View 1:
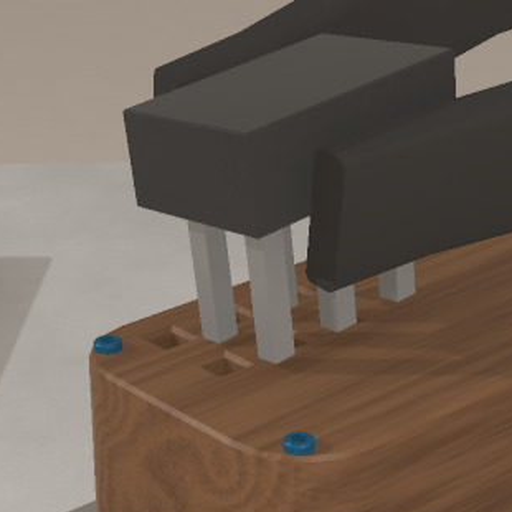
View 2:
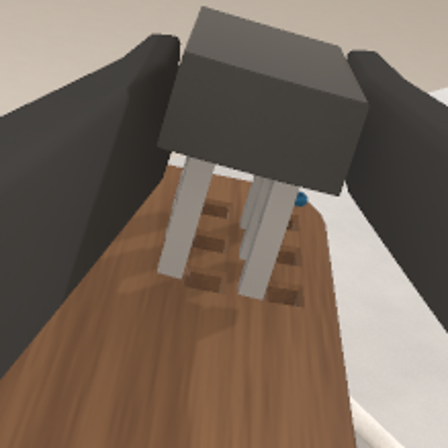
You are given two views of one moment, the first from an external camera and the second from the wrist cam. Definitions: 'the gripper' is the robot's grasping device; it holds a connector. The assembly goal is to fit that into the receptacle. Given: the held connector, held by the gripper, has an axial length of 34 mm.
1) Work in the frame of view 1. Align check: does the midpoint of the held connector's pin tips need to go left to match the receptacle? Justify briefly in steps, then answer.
Leading end at x=309, y=315, receptacle at x=257, y=326
Gap along the axis ≈ 2.0 mm
Pushed straight in, it lands at x=308, y=328
Its miss has a component of 51.5 px right
Scale that way ≈ 6.85 px/mm
Offset = 51.5 / 6.85 = 7.5 mm
Answer: yes

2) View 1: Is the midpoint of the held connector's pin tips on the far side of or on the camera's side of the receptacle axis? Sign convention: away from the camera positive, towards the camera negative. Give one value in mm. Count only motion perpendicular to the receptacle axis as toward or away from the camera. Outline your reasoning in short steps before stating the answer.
View 1: leading end at x=309, y=315, receptacle at x=257, y=326
View 2: leading end at x=213, y=246, receptacle at x=246, y=247
Let g be the gap along the axis, d the offset away from view 1's camera, and s the offset to the right in view 1
s ≈ 7.5 mm
In view 1 it looks 1.6 mm out along the axis: 0.91 g + 0.41 d - 0.01 s = 1.6
In view 2 it looks -5.1 mm across the axis (right is positive): 0.78 d - 0.63 s = -5.1
Solving: g = 2.1 mm, d = -0.5 mm
Answer: -0.5

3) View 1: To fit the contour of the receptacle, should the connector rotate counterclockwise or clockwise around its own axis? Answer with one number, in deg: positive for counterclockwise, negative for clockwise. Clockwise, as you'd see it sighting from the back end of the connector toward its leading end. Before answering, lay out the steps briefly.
Across its leading end, its midline runs from x=238, y=350 to x=376, y=282
Matched to the receptacle, that would run from x=238, y=350 to x=376, y=282
So it's rolled about 0°
Answer: 0

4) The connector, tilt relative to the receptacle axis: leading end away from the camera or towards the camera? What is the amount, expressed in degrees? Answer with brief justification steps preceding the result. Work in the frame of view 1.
If it were straight, the connector would be seen about 66° from end-on
It's seen about 66° from end-on
Its back end leans 66 - 66 = 0°
Answer: 0°

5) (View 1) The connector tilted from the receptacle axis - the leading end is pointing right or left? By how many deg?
right, 7°

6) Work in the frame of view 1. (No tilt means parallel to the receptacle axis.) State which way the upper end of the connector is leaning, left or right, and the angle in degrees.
Left, 7 degrees
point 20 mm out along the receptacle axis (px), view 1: x=259, y=194
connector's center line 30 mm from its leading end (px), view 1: x=290, y=109
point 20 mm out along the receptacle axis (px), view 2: x=270, y=142
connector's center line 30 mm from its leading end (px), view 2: x=266, y=74
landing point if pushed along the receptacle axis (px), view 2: x=211, y=257

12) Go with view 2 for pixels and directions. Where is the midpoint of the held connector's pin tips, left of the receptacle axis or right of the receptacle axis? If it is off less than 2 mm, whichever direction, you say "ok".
left

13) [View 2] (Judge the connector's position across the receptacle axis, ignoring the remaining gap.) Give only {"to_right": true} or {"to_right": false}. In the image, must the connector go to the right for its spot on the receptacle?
{"to_right": true}

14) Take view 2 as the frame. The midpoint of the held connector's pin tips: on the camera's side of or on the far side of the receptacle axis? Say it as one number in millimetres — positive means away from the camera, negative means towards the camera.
-5.4

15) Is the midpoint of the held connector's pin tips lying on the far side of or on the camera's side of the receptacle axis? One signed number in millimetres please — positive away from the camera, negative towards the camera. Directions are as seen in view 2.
-5.4
